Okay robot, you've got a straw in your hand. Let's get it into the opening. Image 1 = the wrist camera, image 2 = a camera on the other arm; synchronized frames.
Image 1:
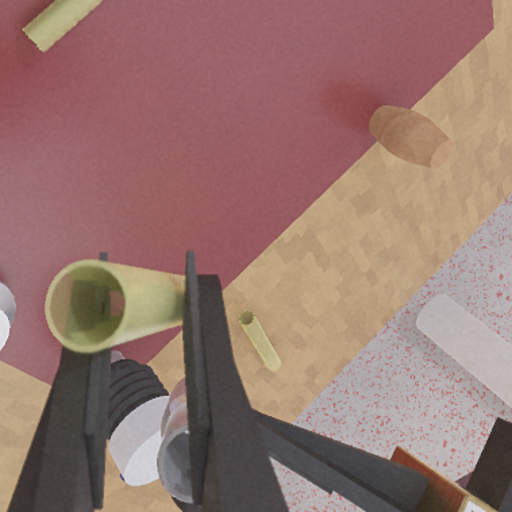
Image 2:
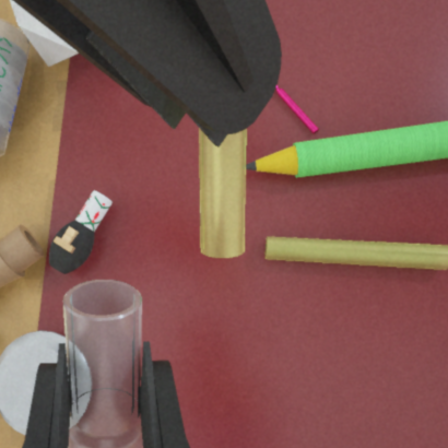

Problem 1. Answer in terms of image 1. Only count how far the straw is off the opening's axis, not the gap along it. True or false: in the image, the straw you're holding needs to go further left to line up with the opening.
False
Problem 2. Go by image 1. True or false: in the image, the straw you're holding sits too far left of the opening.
True
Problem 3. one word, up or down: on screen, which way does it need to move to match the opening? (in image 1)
down
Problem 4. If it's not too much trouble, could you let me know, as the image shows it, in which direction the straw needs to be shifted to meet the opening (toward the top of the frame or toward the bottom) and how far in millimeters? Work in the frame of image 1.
Toward the bottom of the frame, 35.9 mm
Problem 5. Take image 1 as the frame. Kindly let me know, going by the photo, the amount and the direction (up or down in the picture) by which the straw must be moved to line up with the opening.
Down, 35.9 mm
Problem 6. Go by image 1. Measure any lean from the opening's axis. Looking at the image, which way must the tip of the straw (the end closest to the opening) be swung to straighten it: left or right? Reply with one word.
left
